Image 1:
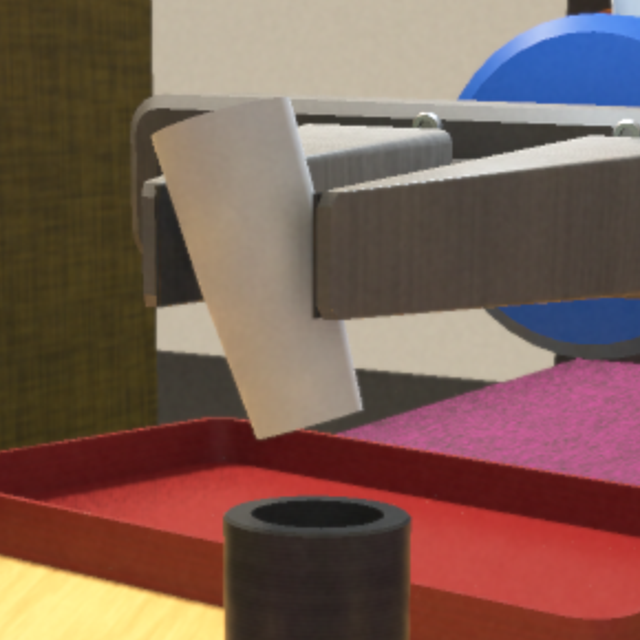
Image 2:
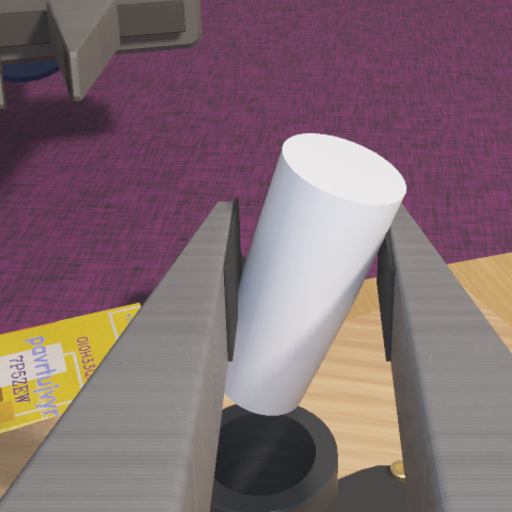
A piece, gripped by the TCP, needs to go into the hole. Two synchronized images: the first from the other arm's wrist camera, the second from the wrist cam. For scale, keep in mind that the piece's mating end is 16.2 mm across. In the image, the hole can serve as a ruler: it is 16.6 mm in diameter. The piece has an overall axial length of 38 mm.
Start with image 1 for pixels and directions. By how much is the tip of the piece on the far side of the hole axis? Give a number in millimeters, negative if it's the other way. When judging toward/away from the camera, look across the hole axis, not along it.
-2.1
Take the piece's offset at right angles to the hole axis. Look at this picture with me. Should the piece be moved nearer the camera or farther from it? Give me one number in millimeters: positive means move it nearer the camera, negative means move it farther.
-2.1 mm
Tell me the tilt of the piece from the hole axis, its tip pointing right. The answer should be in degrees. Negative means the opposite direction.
17
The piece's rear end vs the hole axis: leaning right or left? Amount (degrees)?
left, 17°
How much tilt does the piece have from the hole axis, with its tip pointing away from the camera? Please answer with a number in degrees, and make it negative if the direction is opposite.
-8
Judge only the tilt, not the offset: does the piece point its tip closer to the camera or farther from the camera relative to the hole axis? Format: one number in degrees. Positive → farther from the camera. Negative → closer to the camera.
-8
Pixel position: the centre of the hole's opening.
[317, 513]
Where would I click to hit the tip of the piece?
[310, 424]
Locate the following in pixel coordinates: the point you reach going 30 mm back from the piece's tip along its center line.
[239, 181]
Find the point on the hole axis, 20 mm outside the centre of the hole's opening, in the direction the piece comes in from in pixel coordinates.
[318, 352]
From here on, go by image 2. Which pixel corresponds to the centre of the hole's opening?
[261, 451]
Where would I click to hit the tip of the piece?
[260, 381]
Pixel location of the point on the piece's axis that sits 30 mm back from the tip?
[325, 215]
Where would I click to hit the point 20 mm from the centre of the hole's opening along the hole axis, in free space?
[257, 345]
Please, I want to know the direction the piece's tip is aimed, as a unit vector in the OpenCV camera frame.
[-0.32, 0.86, 0.40]
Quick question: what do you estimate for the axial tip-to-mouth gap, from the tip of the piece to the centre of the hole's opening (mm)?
11.5 mm
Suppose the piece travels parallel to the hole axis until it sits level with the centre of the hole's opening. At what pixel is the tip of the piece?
[262, 440]
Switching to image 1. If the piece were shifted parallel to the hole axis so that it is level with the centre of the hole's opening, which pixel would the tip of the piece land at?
[309, 517]
